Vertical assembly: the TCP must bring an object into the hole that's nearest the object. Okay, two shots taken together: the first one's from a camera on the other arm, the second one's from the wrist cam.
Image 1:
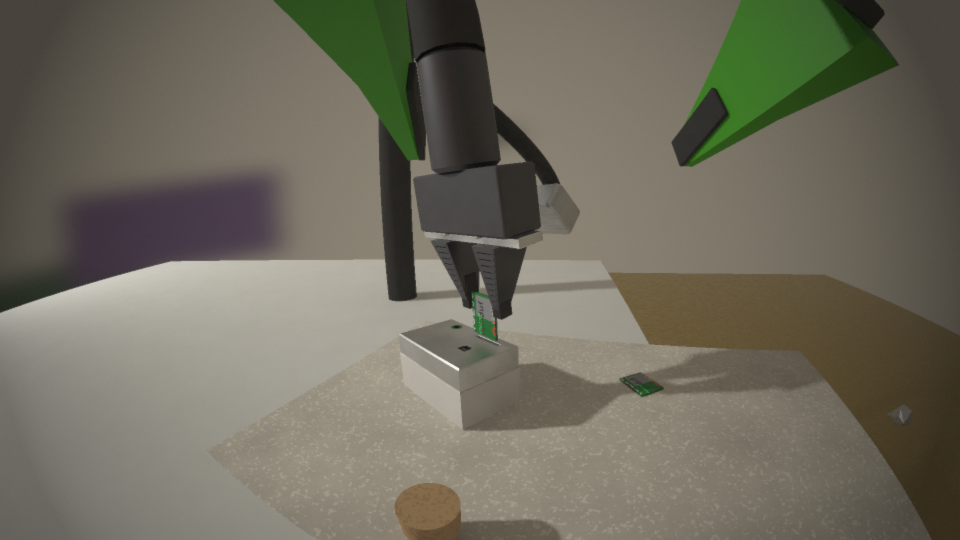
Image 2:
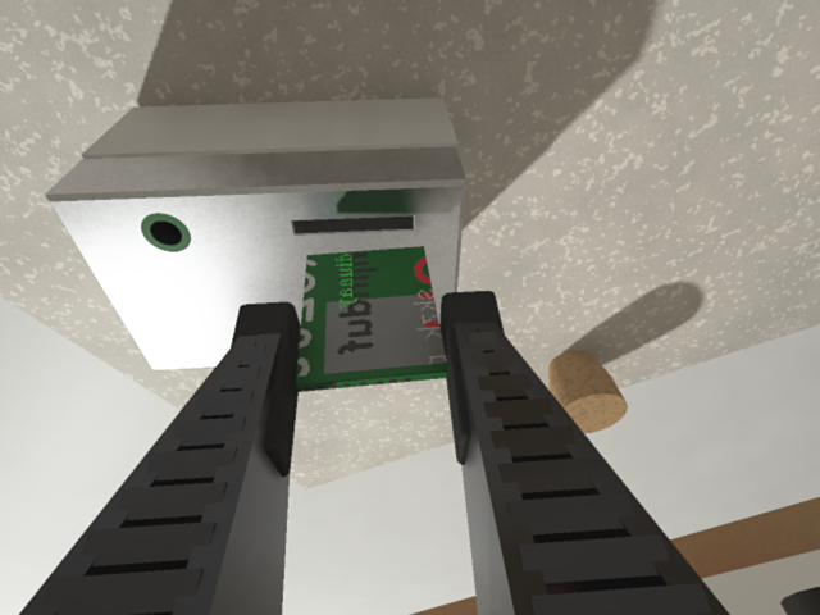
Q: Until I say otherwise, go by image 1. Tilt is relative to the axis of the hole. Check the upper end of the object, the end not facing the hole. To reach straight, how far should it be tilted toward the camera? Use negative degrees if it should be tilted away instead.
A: -4°
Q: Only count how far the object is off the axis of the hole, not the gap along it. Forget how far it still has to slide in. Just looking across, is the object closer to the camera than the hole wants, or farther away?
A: closer
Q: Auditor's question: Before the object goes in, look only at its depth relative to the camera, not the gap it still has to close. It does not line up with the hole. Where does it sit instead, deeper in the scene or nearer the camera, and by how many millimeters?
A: Nearer the camera, 4 mm
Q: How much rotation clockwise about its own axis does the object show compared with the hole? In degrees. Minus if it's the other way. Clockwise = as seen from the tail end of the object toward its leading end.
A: -1
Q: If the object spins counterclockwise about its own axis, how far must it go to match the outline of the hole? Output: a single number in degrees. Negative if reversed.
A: -1
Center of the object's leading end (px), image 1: (485, 335)
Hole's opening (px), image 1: (487, 340)
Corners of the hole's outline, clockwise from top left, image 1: (475, 336), (478, 335), (500, 344), (497, 345)
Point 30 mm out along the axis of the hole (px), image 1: (486, 301)
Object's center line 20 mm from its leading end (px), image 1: (484, 310)
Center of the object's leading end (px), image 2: (366, 253)
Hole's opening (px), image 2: (354, 225)
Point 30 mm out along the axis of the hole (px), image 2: (348, 327)
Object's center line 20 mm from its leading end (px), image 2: (370, 325)
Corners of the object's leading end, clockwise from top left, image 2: (307, 254), (423, 245), (423, 253), (308, 262)
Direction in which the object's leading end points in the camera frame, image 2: [-0.10, -0.72, 0.69]
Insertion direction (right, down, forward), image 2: [-0.06, -0.68, 0.73]
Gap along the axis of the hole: 5 mm
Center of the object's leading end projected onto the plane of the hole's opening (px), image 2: (366, 239)
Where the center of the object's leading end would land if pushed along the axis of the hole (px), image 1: (485, 342)
